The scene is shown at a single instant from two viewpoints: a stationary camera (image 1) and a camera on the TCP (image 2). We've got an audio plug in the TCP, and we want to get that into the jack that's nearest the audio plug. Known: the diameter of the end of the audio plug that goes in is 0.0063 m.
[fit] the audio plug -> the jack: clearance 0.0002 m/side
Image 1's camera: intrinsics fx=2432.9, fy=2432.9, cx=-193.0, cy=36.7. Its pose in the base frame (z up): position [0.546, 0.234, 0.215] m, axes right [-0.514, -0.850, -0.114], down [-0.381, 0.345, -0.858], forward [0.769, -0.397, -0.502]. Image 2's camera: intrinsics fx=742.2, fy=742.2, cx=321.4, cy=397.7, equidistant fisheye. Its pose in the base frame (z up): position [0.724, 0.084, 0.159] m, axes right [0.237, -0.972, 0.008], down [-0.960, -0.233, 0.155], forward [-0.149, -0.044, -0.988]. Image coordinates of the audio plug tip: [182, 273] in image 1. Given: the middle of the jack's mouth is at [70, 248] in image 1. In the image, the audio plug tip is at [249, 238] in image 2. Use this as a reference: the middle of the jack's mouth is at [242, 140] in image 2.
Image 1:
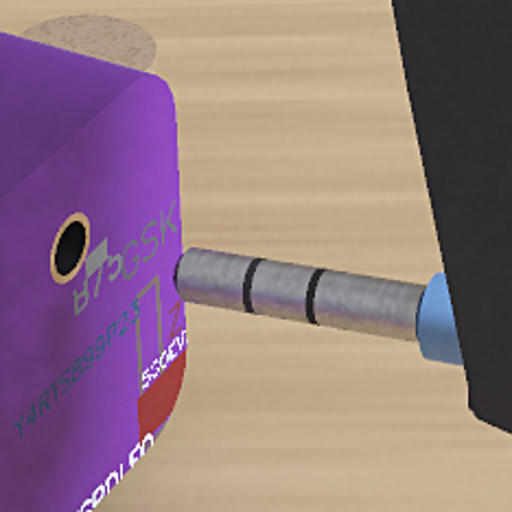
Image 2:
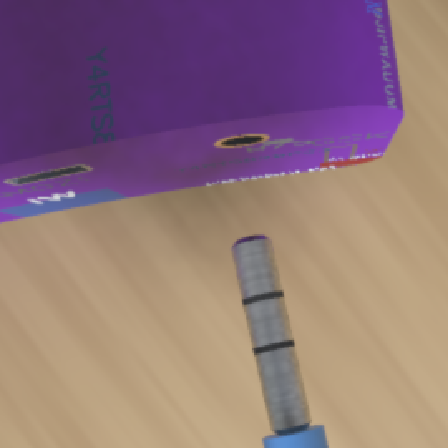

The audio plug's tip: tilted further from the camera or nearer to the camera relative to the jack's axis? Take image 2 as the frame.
Further

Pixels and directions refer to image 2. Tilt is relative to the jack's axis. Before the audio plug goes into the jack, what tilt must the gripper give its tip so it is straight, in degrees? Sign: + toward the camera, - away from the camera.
+6°

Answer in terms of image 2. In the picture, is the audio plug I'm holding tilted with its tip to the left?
Yes

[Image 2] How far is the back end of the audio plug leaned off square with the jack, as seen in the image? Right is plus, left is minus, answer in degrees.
5°

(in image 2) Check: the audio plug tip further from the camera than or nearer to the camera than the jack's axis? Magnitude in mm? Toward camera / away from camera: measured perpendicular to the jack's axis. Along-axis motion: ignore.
2.2 mm nearer

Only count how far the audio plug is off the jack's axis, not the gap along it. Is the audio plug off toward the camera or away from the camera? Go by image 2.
toward the camera

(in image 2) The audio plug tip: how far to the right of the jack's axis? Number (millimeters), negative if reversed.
-0.7

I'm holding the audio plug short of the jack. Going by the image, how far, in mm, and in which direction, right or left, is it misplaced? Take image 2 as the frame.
0.7 mm, left
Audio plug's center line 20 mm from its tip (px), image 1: [346, 301]
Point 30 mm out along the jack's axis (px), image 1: [296, 324]
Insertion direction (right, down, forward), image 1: [-0.78, -0.23, 0.58]
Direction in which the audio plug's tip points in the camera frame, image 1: [-0.82, -0.10, 0.56]
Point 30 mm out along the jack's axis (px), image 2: [266, 330]
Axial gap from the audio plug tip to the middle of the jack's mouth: 15.7 mm
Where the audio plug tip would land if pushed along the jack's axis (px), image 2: [237, 138]
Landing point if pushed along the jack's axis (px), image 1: [66, 234]
